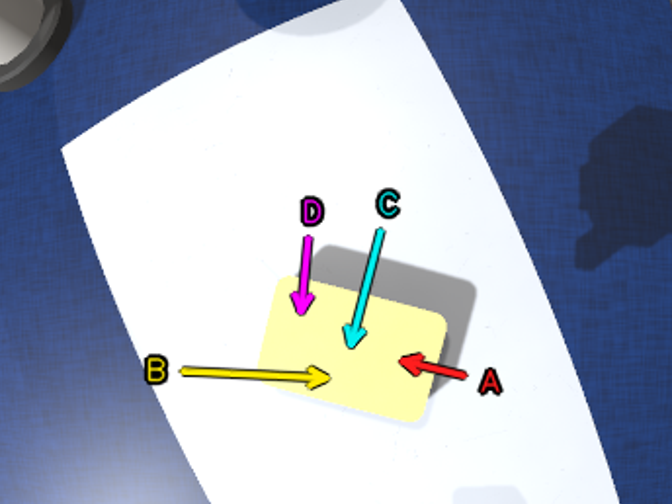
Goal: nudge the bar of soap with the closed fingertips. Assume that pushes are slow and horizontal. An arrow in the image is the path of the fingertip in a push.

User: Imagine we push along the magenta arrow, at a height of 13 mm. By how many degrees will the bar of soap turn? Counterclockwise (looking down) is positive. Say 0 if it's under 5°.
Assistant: 21

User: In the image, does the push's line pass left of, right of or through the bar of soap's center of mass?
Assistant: Left of it

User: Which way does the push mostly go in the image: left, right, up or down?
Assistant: down

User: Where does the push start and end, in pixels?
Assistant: From (308, 238) to (301, 311)
